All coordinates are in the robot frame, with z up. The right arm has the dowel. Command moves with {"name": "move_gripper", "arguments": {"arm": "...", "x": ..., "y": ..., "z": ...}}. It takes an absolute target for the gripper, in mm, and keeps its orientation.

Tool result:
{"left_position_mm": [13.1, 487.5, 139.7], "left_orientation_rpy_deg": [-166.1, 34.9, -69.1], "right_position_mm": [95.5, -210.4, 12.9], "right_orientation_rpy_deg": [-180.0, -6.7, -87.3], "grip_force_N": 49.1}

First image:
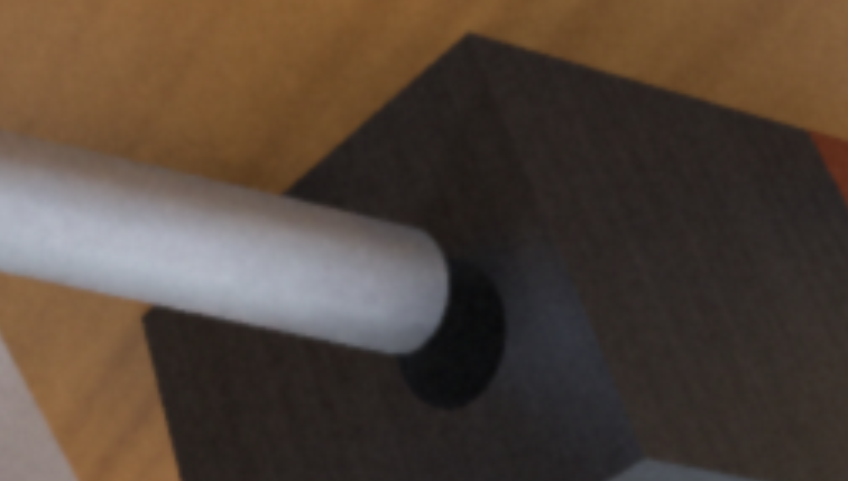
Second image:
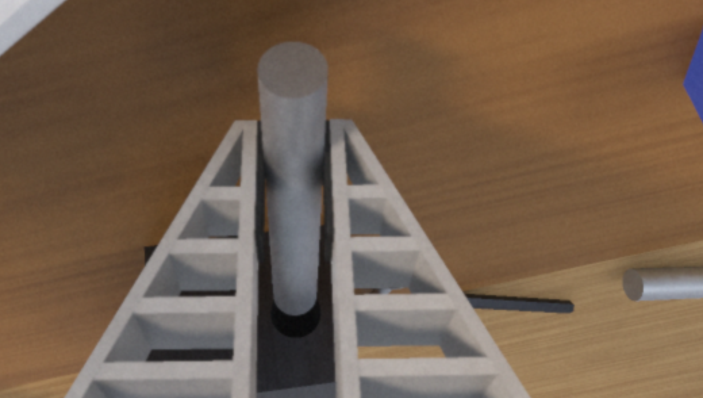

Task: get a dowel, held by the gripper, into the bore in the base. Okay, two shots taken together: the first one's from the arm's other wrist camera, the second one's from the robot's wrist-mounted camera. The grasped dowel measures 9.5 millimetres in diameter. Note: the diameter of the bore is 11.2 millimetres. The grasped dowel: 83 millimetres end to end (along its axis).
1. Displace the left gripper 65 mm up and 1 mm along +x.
{"name": "move_gripper", "arguments": {"arm": "left", "x": 14.1, "y": 487.5, "z": 204.7}}

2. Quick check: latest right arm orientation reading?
[-180.0, -6.7, -87.3]
